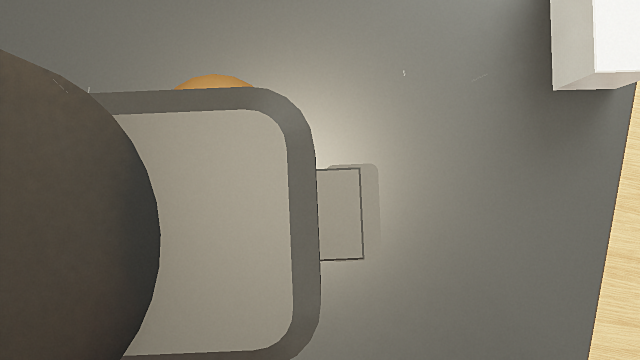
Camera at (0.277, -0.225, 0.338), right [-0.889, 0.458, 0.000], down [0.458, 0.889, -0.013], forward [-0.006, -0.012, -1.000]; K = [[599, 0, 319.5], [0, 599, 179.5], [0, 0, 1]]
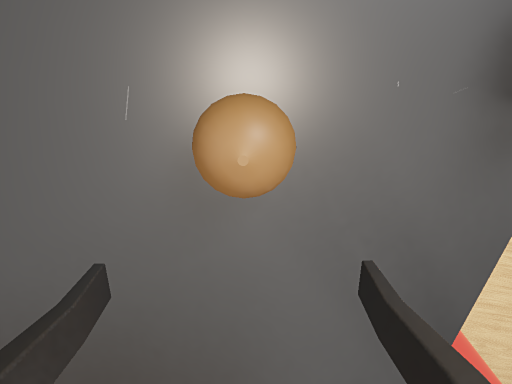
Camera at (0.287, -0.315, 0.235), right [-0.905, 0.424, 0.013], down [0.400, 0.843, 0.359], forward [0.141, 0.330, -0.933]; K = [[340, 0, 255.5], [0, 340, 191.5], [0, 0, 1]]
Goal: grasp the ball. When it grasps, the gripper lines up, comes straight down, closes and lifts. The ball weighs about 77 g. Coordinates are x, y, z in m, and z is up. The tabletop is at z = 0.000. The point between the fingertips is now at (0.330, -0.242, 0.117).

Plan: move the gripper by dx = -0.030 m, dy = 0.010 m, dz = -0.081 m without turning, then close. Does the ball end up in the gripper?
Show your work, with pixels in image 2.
Open fingertips: (208, 197) and (372, 195)
Their height above the table: 0.036 m
Way in: clear.
The fingers overlap it by 0.016 m from their tips.
They only catch its edge, so the first finger pushes it aside.
Answer: No
